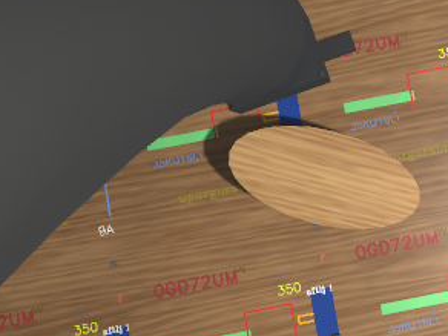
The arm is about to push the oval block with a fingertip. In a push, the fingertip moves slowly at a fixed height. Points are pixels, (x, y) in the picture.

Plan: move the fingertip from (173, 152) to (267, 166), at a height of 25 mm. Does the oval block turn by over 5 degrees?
No
